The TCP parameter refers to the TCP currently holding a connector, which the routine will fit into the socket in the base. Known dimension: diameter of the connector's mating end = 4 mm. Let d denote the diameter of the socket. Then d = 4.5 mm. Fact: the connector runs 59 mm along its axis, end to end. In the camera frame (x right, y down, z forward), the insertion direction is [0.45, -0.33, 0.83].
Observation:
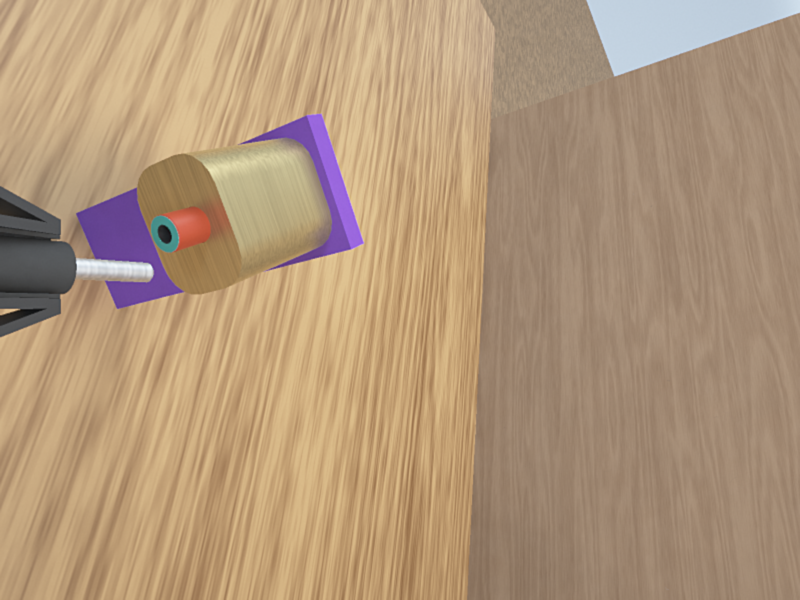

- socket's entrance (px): [164, 234]
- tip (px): [149, 272]
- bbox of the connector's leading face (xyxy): [145, 266, 153, 279]
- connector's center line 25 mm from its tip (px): [20, 265]
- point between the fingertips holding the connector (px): [49, 267]
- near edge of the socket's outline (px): [171, 232]
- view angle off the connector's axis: 55°
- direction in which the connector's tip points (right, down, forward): [0.52, 0.00, 0.85]
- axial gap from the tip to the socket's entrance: 0.0121 m
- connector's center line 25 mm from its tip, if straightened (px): [33, 313]
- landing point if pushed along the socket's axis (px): [192, 257]
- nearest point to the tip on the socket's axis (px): [120, 247]

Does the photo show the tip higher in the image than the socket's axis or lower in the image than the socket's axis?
lower

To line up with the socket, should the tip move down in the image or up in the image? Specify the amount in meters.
up, 0.0068 m

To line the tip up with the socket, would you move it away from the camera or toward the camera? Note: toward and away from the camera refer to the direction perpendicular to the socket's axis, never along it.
away

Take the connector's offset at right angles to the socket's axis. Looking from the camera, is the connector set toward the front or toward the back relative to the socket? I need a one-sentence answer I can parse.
It is set toward the front.
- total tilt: 20°
